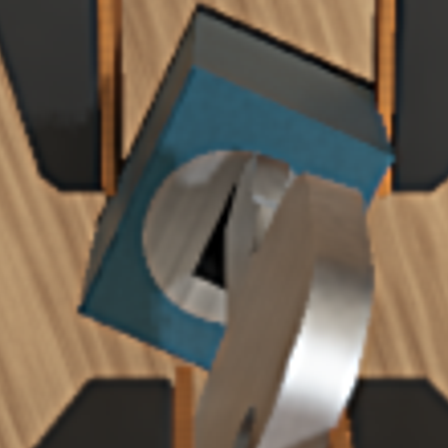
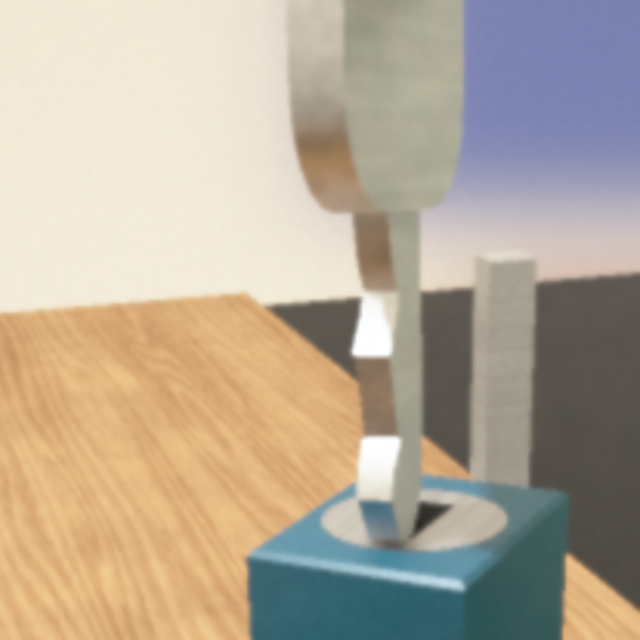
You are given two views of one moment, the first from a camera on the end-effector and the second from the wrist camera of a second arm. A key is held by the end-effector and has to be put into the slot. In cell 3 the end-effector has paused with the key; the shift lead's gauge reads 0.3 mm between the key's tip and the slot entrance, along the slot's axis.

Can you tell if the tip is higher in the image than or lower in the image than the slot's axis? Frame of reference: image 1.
Higher

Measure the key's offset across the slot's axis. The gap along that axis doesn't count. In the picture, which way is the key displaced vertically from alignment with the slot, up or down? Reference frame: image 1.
Up

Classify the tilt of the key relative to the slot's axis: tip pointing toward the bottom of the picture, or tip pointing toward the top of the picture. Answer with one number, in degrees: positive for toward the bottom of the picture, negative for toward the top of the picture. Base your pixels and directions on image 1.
-8

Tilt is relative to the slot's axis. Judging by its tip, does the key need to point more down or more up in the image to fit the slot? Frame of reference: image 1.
down

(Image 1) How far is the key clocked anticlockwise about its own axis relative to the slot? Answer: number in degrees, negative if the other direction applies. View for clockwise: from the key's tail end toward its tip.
5

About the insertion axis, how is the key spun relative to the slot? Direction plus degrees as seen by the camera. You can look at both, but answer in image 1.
CCW 5°

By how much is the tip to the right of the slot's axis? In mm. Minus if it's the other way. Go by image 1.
1.6
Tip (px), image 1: [257, 180]
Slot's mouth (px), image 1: [233, 237]
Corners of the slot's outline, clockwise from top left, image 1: [235, 182], [275, 200], [230, 292], [191, 274]
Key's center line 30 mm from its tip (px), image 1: [267, 378]
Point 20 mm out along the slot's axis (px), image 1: [233, 324]
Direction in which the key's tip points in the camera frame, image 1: [0.04, -0.47, 0.88]
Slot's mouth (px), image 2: [414, 519]
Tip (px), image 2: [390, 536]
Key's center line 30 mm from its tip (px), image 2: [382, 48]
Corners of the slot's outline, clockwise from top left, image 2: [370, 533], [415, 500], [455, 505], [413, 539]
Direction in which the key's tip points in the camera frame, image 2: [0.03, 0.95, 0.30]
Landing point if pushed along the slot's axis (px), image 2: [390, 540]
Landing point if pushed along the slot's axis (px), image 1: [257, 179]
